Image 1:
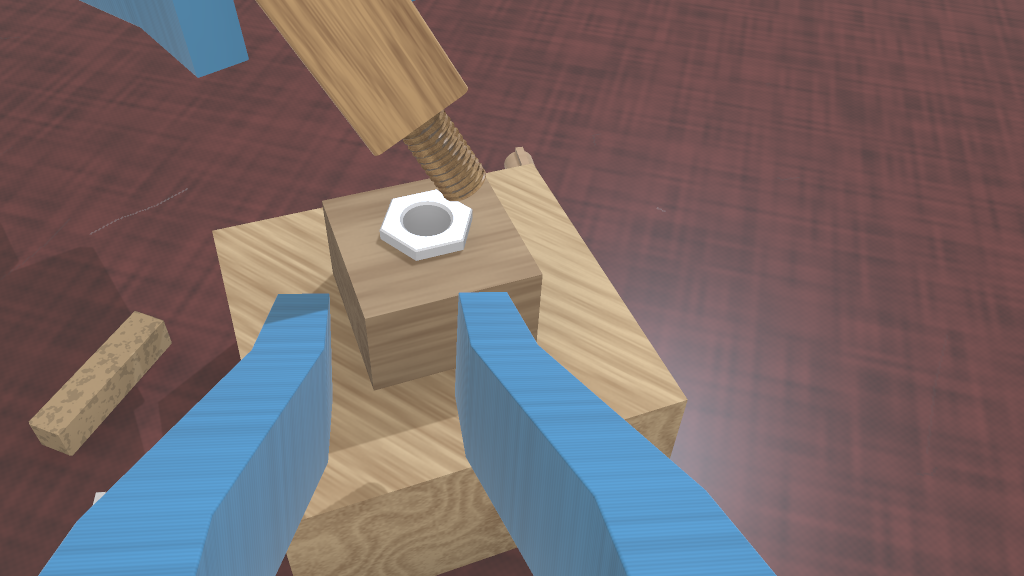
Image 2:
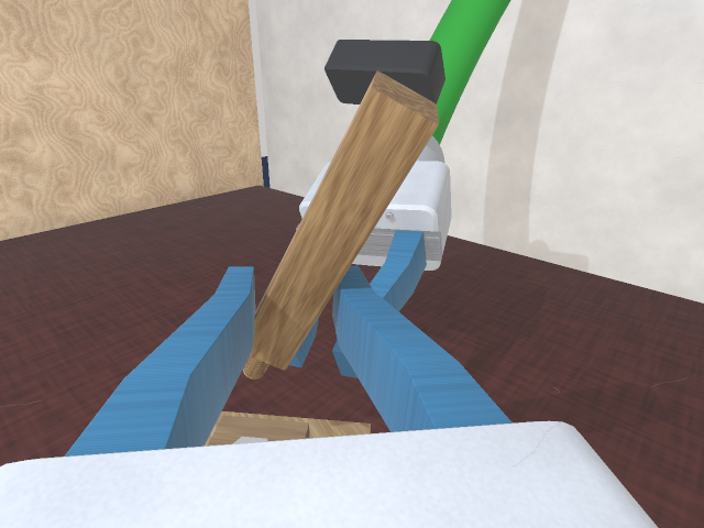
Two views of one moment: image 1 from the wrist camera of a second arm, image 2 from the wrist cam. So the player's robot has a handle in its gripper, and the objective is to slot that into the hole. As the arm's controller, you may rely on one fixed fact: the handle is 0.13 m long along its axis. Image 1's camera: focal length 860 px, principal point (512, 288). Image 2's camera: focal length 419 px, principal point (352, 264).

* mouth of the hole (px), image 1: (426, 218)
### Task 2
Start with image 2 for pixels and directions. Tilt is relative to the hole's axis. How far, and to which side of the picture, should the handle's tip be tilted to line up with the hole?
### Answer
20° to the right
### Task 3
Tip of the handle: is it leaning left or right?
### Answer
Left.
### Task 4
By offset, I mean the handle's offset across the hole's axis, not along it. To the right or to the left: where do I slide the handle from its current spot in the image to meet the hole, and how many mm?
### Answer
To the left, 7.0 mm
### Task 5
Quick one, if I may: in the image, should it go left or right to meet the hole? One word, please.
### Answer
left
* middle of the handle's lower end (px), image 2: (253, 370)
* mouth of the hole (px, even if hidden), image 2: (246, 455)
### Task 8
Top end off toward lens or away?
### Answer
toward
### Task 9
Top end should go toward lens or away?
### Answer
away
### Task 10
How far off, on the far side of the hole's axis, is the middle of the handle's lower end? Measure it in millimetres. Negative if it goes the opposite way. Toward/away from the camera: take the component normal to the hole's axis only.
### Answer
21.0
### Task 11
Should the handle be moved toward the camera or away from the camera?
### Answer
toward the camera
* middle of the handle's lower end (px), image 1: (465, 185)
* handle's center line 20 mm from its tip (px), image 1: (411, 108)
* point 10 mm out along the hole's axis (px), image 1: (425, 184)
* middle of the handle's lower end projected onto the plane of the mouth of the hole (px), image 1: (465, 278)
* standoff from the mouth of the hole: 26.2 mm
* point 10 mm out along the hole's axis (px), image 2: (244, 437)
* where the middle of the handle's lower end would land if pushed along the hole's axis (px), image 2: (258, 415)
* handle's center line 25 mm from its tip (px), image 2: (272, 336)
